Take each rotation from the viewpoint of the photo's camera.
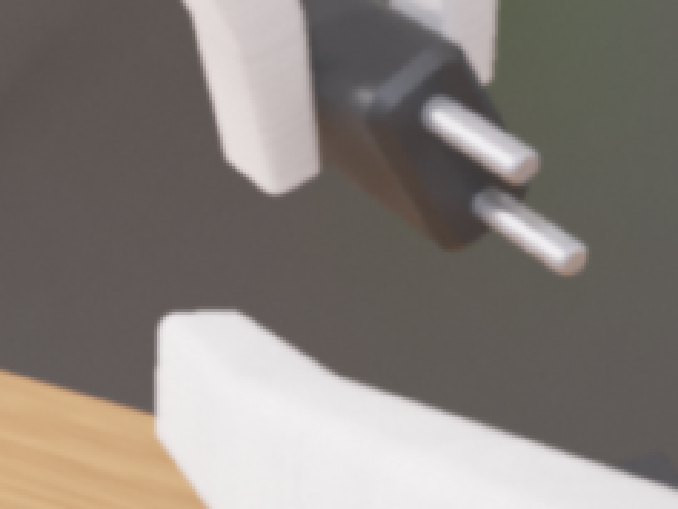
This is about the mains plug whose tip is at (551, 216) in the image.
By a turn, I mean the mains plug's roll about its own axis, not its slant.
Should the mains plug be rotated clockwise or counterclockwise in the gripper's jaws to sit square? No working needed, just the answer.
clockwise
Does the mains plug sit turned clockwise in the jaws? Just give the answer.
no
